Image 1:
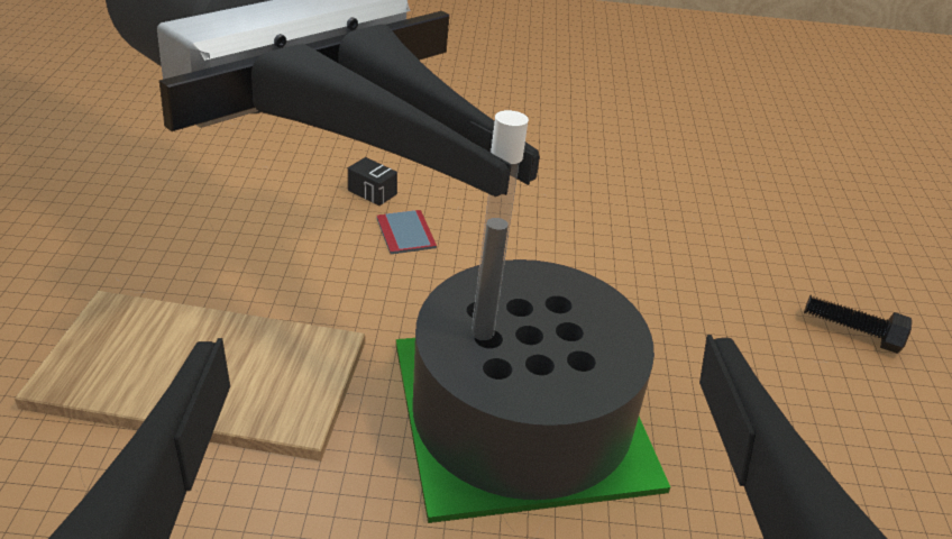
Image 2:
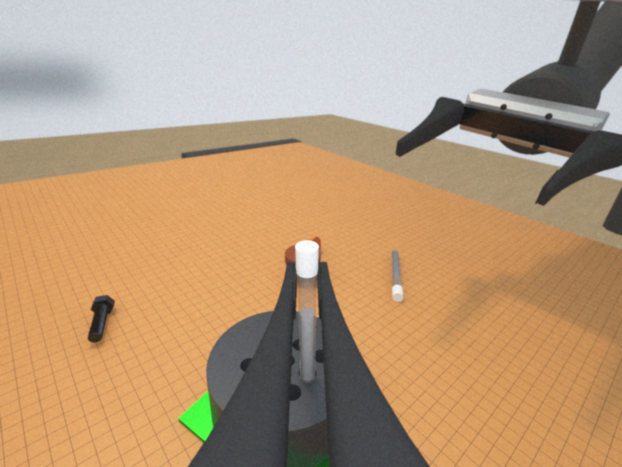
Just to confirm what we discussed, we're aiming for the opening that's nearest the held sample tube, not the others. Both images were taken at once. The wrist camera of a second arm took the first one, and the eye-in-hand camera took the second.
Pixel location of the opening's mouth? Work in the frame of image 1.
[488, 338]
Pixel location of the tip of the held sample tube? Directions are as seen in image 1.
[482, 333]
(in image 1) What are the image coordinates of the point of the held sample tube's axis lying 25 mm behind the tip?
[489, 280]
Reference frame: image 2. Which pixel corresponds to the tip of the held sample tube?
[307, 377]
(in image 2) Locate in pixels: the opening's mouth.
[307, 373]
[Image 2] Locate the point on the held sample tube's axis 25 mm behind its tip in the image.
[307, 346]
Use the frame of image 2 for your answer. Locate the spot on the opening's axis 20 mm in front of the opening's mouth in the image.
[309, 348]
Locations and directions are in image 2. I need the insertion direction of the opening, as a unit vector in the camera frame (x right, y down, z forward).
[-0.06, 0.88, 0.47]
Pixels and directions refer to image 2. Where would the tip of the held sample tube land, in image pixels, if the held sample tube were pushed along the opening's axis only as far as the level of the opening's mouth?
[307, 377]
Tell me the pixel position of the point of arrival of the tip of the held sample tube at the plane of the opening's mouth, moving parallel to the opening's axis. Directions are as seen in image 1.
[482, 334]
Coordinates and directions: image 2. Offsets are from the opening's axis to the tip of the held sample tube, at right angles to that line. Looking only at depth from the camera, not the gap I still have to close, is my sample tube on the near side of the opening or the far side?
It's on the near side.
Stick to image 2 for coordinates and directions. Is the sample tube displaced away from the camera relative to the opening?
No
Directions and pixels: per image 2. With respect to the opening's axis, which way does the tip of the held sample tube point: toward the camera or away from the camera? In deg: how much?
away, 1°
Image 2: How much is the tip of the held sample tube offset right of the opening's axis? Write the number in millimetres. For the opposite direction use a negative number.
0.3
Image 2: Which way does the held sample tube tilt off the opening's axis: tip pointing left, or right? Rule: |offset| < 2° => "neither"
right
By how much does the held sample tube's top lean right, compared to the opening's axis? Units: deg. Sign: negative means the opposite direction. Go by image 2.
-3
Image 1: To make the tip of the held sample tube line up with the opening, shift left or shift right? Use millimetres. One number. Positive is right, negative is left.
2.5
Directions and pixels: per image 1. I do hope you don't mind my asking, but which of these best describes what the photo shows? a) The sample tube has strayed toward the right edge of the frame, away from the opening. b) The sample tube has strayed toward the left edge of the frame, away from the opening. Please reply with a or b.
b
